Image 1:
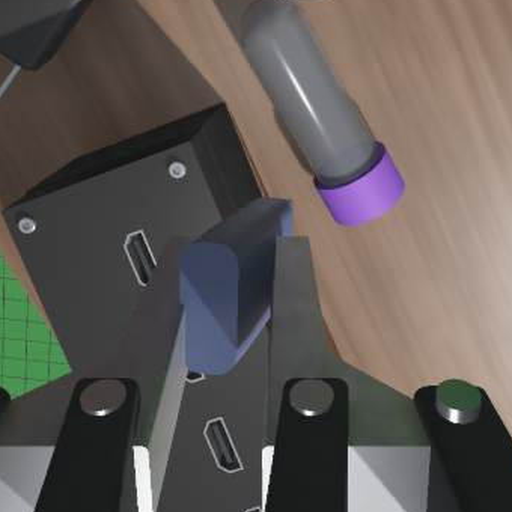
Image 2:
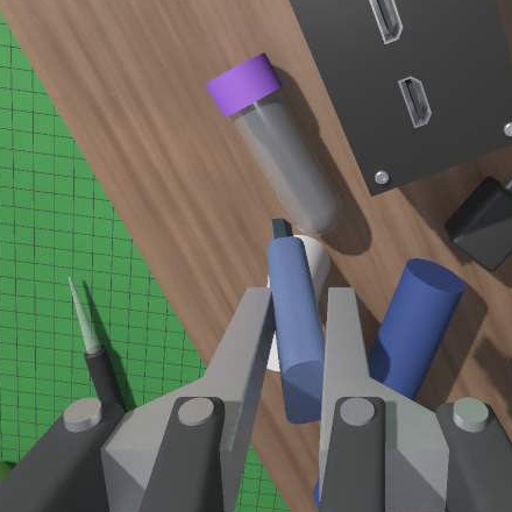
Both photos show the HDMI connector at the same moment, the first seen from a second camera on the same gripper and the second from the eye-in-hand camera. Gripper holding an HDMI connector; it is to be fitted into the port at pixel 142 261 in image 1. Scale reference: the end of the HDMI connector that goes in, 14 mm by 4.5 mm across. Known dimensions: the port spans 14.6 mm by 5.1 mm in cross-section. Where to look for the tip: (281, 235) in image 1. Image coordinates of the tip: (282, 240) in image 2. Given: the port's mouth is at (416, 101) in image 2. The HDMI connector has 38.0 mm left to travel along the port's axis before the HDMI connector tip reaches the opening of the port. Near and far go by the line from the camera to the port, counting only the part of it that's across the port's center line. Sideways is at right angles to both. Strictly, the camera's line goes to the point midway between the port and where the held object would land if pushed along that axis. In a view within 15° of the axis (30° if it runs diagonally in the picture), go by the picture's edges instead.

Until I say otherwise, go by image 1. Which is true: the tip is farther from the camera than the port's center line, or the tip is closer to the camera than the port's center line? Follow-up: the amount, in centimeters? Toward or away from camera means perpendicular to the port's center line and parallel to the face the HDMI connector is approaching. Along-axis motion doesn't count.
Closer, 3.72 cm
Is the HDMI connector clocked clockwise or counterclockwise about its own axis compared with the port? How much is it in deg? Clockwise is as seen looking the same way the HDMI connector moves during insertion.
Clockwise, 21°
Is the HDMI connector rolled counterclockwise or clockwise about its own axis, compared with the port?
Clockwise
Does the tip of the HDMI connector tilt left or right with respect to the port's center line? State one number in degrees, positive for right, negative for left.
11
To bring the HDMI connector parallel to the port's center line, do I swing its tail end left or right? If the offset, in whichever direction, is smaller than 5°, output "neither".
Right
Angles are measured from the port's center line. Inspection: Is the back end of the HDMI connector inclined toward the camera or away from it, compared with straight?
The back end is inclined 3° toward the camera.
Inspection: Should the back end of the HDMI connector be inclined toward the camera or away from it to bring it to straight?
The back end should be inclined 3° away from the camera.
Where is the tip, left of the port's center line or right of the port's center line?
Right
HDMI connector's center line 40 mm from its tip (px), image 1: (212, 303)
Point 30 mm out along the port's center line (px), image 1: (102, 319)
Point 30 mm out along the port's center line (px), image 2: (438, 138)
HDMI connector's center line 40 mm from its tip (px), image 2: (306, 384)
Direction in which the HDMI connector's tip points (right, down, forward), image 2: [-0.21, -0.51, 0.83]
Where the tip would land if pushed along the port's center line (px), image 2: (289, 173)
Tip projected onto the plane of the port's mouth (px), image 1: (293, 178)
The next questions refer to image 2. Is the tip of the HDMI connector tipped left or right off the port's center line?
Left
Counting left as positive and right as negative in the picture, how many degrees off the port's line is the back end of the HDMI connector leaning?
-7°
